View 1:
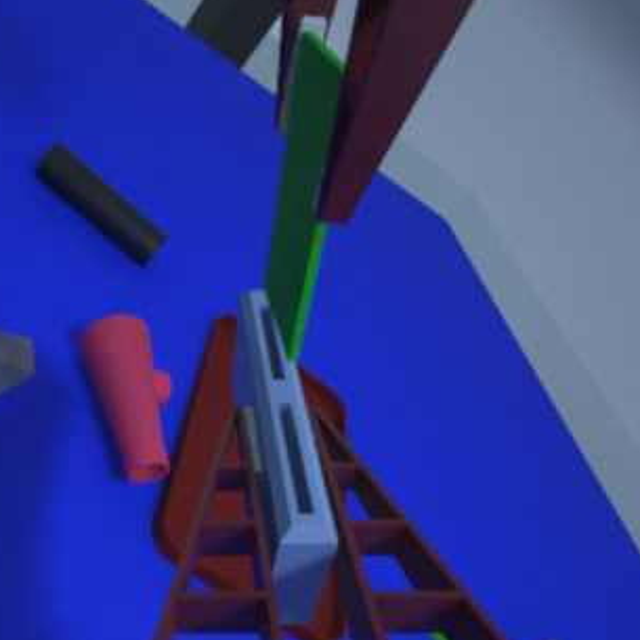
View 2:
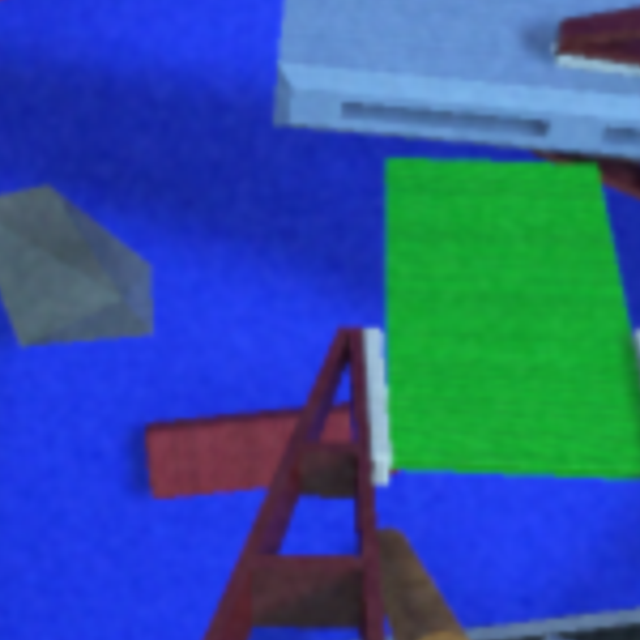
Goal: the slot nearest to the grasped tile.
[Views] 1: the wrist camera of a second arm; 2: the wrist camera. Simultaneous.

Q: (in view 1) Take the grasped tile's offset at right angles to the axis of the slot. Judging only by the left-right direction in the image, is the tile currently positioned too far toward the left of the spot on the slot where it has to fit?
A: No

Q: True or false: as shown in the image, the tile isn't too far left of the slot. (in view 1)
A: True

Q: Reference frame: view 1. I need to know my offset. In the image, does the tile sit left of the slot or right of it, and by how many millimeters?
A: Right of it, 1 mm

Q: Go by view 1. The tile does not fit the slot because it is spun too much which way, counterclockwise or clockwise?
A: counterclockwise

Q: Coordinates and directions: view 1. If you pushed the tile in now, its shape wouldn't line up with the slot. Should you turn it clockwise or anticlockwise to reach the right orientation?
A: Turn it clockwise.

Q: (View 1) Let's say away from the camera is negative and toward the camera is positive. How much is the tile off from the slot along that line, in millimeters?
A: +6 mm

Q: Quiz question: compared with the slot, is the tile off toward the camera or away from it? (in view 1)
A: Toward it
